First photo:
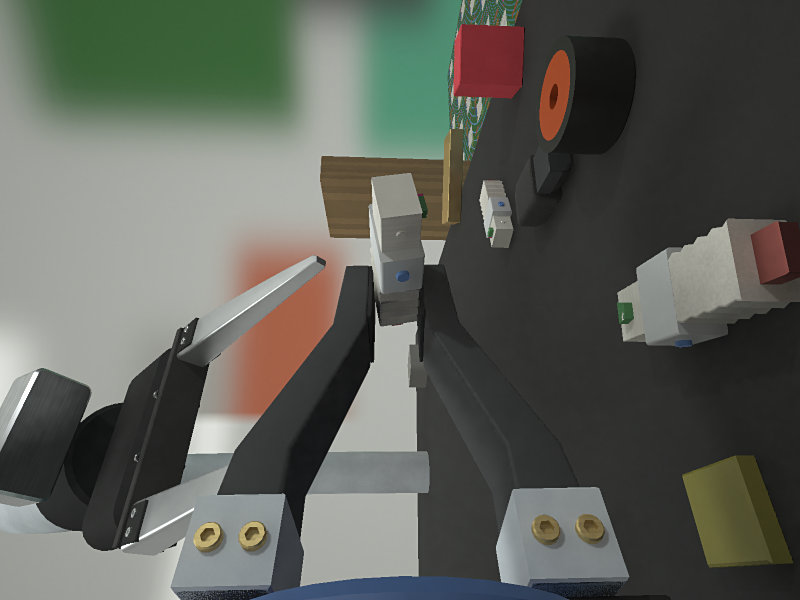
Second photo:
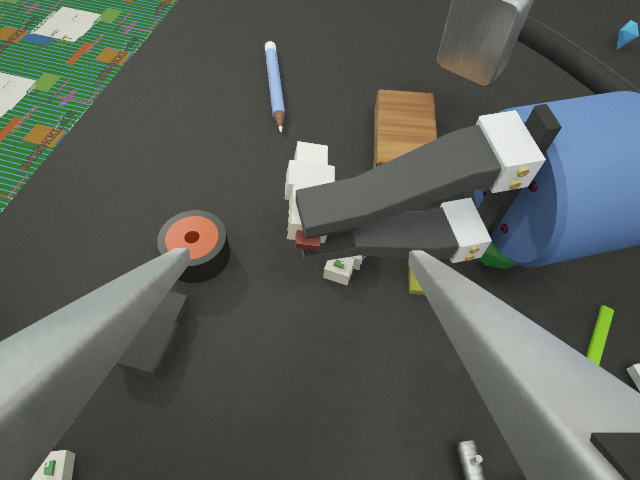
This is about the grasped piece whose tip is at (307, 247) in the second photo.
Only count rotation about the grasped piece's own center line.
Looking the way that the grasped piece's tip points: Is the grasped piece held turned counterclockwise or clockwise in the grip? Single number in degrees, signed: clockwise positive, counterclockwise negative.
-9
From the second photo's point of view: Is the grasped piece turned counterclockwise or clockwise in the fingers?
Clockwise
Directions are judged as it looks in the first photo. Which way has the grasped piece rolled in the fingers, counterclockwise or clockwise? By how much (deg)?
Counterclockwise, 9°
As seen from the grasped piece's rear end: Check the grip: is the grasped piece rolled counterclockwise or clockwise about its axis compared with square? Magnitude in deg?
Counterclockwise, 9°
